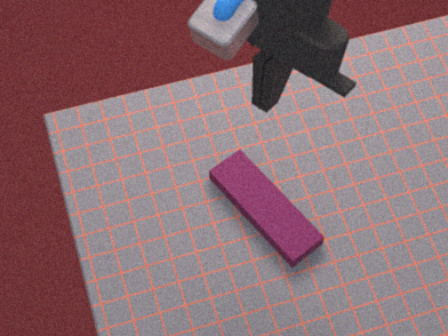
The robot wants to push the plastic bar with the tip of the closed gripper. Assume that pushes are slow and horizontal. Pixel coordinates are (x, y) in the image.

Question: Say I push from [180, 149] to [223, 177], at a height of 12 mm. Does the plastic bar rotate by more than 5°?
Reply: No.
